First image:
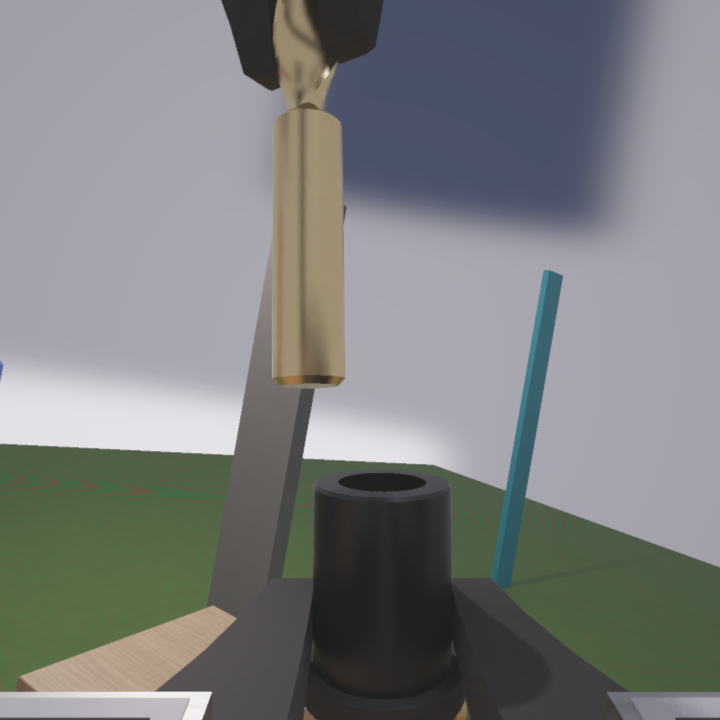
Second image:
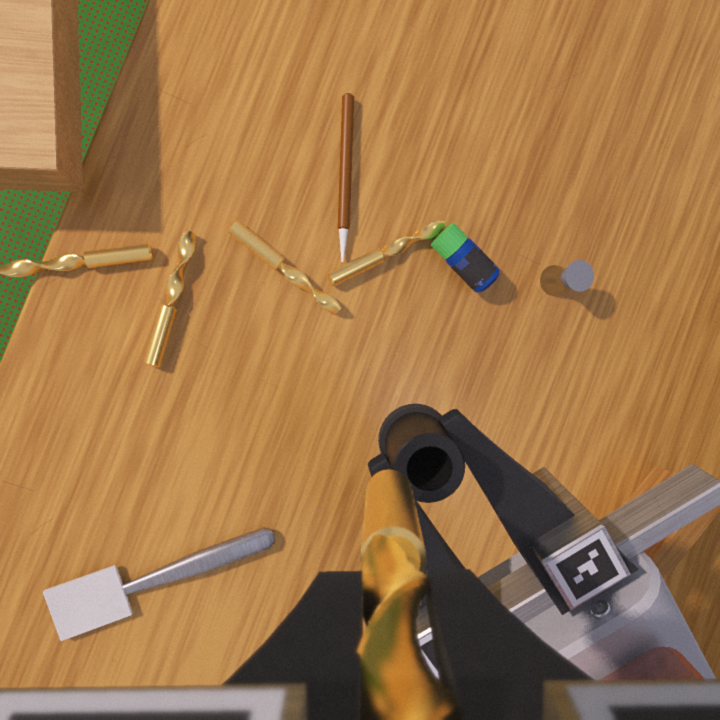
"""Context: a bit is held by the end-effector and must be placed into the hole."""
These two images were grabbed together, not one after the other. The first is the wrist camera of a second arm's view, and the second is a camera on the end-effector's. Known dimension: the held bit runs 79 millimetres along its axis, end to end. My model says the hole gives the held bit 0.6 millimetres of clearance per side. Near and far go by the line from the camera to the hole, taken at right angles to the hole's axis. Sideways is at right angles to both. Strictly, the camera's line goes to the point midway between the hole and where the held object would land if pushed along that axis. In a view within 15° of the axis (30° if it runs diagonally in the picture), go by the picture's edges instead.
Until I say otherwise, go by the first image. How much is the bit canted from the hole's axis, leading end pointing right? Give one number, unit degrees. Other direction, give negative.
1
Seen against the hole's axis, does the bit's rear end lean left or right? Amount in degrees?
left, 1 degree
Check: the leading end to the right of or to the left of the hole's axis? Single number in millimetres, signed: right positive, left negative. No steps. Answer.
-8.9
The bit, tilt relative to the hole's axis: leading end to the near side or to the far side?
near side
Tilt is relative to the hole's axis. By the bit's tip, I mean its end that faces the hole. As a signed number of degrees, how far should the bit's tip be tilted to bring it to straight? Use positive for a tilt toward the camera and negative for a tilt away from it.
-7°
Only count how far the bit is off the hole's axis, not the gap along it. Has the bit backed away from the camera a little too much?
Yes
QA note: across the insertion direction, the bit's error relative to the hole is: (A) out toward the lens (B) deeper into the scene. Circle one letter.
B
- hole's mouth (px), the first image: (382, 481)
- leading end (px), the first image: (309, 386)
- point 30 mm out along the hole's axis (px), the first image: (382, 226)
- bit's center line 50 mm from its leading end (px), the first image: (307, 22)
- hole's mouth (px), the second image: (429, 468)
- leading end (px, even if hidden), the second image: (389, 491)
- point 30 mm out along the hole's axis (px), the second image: (459, 527)
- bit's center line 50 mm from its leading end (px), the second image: (396, 613)
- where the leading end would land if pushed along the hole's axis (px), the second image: (384, 472)
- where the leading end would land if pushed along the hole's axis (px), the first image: (309, 473)
